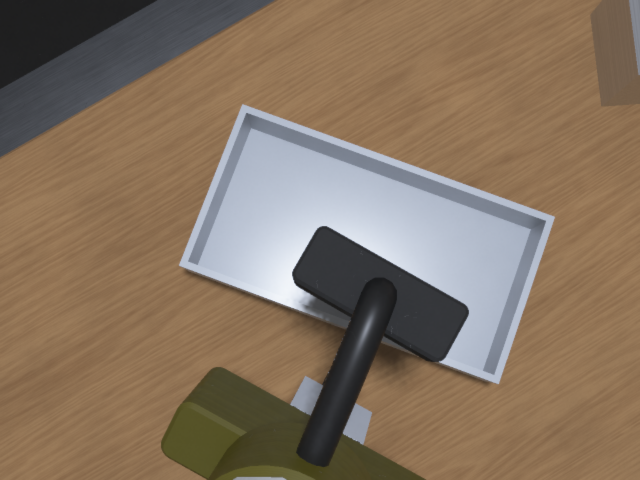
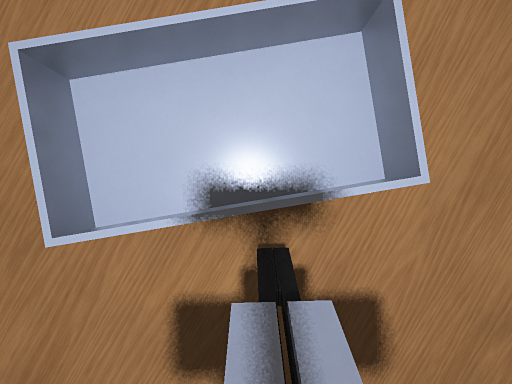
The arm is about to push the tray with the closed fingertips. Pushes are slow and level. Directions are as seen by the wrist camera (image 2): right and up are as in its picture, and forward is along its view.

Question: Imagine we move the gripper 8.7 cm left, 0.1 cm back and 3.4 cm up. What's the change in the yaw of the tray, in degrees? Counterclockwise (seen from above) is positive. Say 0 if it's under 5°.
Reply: -13

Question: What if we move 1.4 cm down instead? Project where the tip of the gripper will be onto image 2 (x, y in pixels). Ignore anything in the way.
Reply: (272, 278)

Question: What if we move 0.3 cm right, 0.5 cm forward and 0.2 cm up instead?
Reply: (277, 250)
